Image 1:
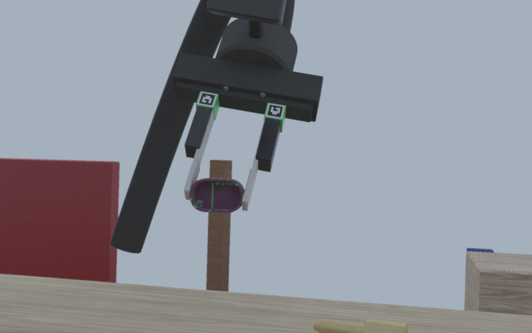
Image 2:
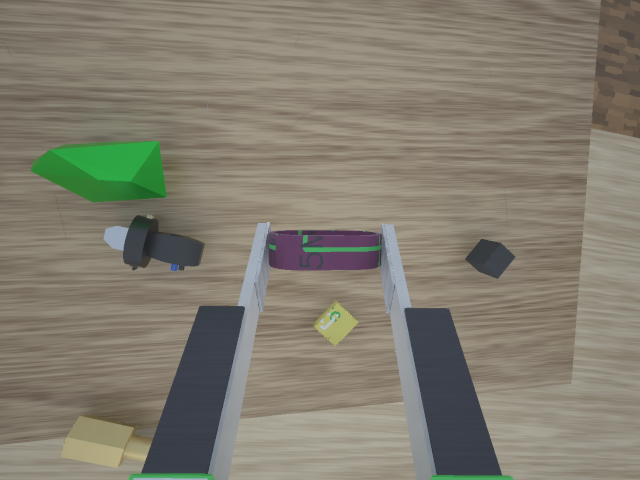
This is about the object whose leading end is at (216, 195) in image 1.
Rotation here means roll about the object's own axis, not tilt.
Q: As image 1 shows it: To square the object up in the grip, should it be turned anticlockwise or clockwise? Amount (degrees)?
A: clockwise, 9 degrees
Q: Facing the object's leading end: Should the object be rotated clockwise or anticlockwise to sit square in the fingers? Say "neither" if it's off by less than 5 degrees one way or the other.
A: clockwise
